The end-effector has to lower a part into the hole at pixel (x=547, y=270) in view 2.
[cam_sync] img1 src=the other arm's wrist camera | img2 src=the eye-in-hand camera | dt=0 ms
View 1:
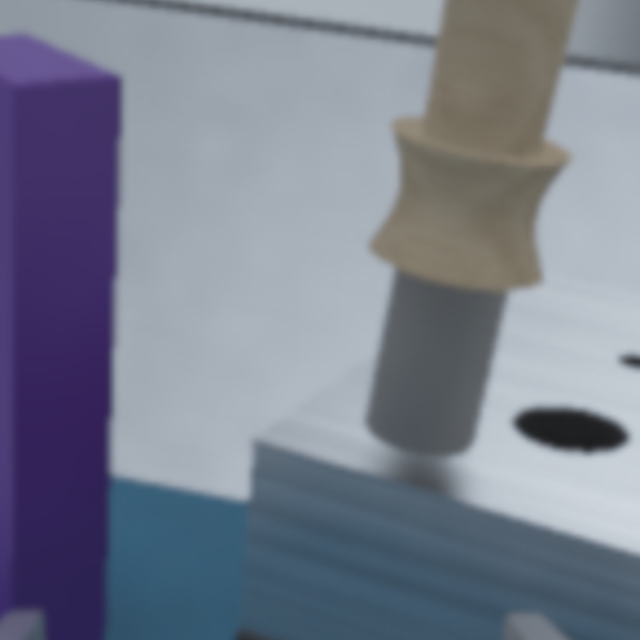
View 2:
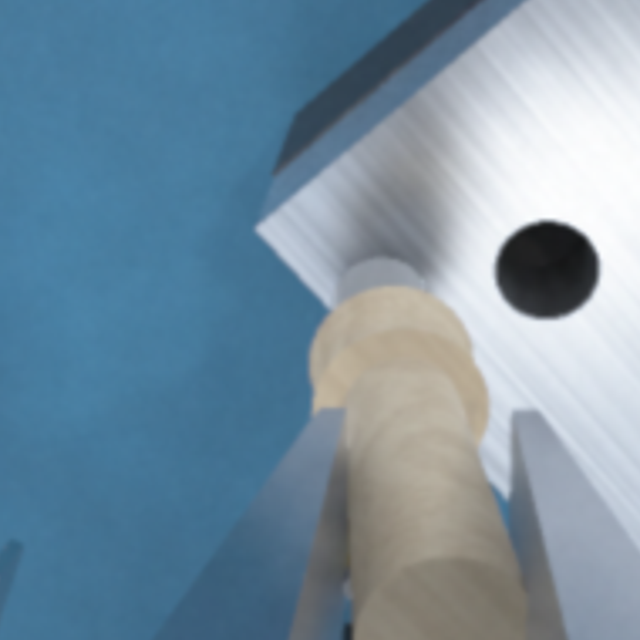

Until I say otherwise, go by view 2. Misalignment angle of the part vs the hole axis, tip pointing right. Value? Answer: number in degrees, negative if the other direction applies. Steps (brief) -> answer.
Tip at (380, 302)
50 mm back along its center line: (412, 466)
If it were straight, that would be at (364, 468)
The difference has a component of 47.6 px right
At about 9.43 px/mm, that's 47.6 / 9.43 = 5.0 mm
Its back end leans asin(5.0 / 50) = 6° that way, so its tip points left
=> -6
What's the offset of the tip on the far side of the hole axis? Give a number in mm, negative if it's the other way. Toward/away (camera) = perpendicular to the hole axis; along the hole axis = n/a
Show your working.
View 2: tip at (380, 302), hole at (547, 270)
View 1: tip at (418, 434), hole at (570, 429)
Let g be the gap along the axis, d the offset away from view 2's camera, and s the offset to the right in view 2
s ≈ -23.5 mm
In view 2 it looks -0.9 mm out along the axis: 0.34 g + 0.93 d + 0.16 s = -0.9
In view 1 it looks -3.4 mm out along the axis: 0.92 g - 0.32 d + 0.24 s = -3.4
Solving: g = 3.1 mm, d = 1.9 mm
=> 1.9
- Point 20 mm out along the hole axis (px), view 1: (593, 279)
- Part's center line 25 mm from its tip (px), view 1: (461, 234)
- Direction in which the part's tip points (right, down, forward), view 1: [-0.15, 0.91, 0.38]
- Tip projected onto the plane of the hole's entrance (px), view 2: (380, 294)
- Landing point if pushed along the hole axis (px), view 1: (416, 458)
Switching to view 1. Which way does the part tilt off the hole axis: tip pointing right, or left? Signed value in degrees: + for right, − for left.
-5
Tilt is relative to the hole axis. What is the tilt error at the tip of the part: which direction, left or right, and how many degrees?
Left, 5°
